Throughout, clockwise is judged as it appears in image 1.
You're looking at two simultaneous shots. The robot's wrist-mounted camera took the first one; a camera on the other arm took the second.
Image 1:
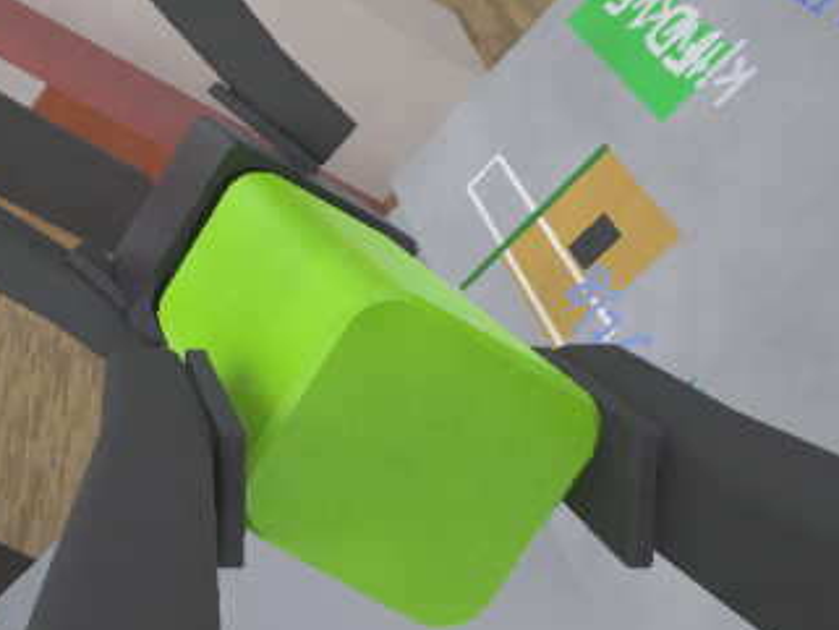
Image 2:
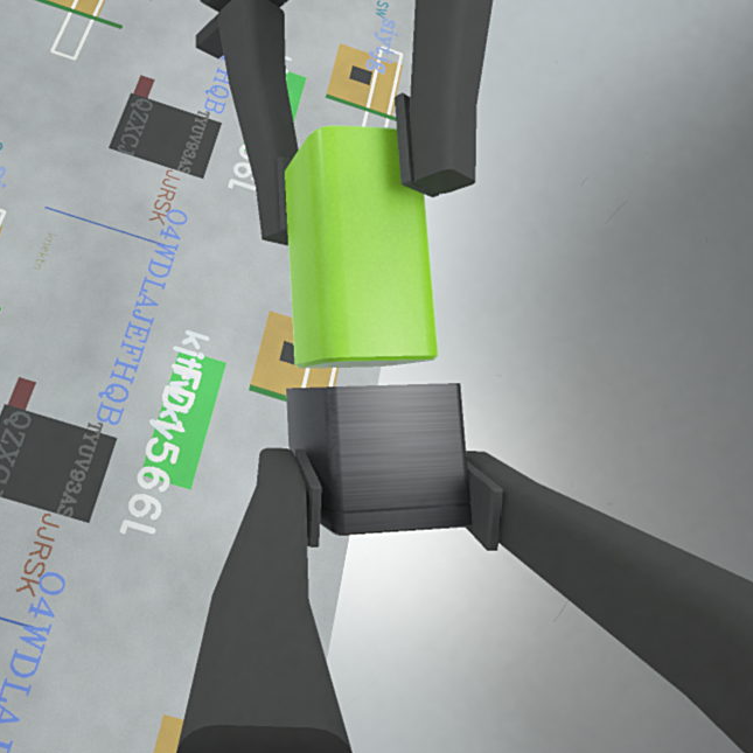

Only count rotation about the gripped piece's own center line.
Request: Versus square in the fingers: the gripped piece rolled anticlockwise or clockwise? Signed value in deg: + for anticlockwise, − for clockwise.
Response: -30.4
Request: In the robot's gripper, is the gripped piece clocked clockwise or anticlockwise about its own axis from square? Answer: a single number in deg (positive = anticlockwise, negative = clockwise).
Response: -30.4
